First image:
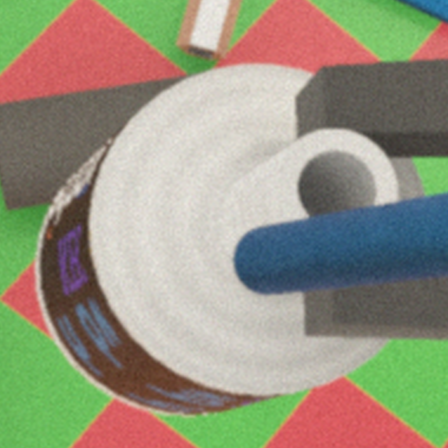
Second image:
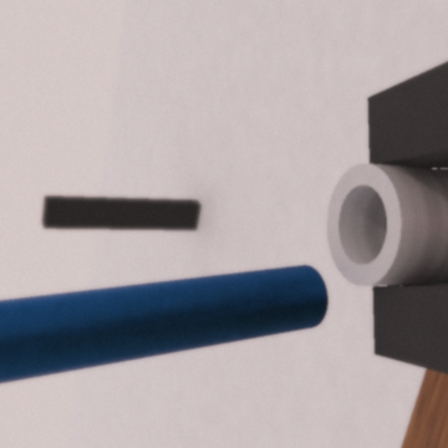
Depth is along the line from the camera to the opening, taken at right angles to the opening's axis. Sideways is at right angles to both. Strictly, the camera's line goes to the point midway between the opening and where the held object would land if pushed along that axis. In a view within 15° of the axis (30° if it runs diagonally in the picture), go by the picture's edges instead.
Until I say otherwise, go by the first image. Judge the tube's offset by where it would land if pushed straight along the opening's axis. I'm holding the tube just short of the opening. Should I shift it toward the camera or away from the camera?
I should shift it away from the camera.
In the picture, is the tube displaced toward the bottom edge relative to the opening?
Yes
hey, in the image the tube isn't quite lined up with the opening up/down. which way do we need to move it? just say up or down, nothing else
up
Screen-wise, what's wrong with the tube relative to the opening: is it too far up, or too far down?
It's too far down on the screen.
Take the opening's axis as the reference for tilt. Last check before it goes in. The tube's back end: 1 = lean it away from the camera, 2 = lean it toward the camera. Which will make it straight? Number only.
2
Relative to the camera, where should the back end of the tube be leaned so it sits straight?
Toward the camera
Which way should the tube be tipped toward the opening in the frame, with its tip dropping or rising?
dropping
